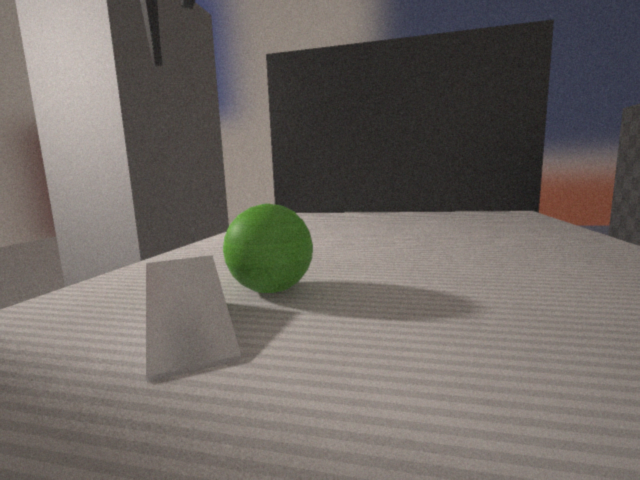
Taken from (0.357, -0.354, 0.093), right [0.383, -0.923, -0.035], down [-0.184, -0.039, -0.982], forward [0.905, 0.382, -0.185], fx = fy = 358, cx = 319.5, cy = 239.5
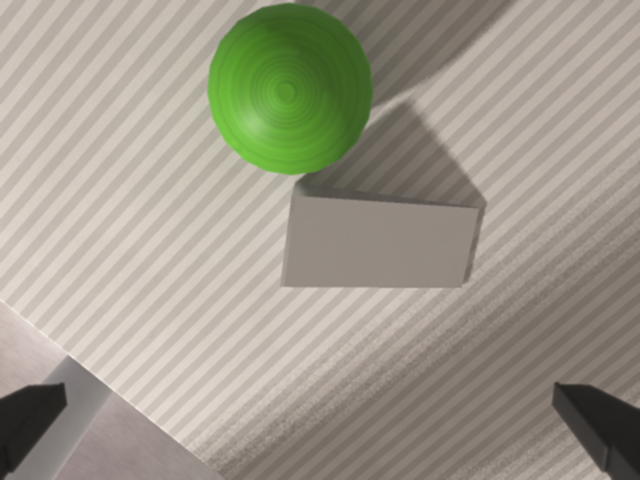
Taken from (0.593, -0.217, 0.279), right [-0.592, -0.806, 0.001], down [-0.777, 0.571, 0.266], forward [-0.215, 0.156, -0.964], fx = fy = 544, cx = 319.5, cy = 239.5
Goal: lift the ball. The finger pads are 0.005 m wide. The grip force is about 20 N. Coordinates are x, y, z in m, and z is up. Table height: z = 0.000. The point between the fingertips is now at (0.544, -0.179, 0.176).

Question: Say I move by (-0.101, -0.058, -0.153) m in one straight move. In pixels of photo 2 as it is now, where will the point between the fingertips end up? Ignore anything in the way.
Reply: (525, 313)

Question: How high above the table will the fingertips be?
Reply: 0.023 m

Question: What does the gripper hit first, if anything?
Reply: Nothing

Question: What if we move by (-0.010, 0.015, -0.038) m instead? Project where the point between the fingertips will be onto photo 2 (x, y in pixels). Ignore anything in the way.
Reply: (290, 373)
